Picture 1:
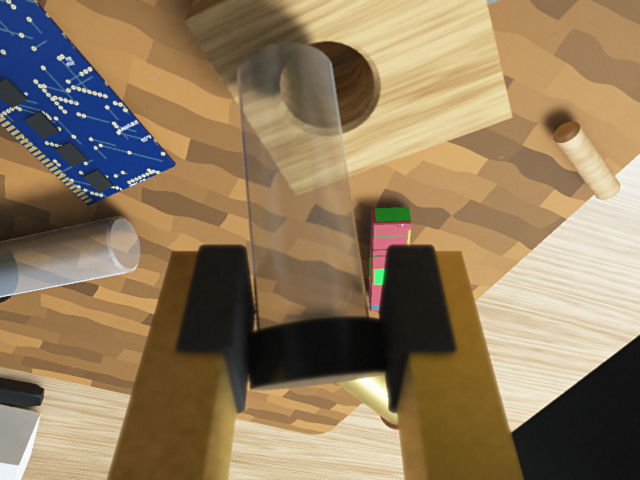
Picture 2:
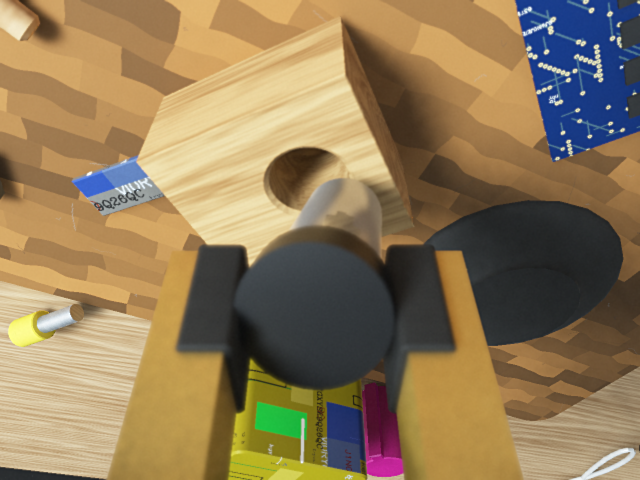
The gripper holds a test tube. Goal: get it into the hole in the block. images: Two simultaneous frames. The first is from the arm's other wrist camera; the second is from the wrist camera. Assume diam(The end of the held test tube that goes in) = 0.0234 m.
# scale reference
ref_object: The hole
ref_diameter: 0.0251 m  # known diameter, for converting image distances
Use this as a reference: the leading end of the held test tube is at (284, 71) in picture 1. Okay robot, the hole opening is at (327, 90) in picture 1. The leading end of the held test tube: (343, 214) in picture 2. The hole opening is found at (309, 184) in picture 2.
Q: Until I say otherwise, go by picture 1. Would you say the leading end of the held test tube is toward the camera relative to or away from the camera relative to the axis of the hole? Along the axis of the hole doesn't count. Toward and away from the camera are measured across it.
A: Toward
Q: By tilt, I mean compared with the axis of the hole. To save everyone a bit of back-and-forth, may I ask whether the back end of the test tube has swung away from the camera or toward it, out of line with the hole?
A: Away
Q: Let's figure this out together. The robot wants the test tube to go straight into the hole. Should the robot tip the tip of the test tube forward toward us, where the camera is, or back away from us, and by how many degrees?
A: Back away from us, 27 degrees.
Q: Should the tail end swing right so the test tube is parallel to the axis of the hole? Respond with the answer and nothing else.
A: No
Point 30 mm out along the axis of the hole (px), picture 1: (328, 157)
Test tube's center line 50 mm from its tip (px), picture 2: (326, 270)
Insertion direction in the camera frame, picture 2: [0.00, -0.70, 0.71]
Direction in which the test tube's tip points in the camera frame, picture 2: [0.12, -0.29, 0.95]
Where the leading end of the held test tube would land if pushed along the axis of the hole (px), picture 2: (343, 203)
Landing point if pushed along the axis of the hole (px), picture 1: (285, 62)
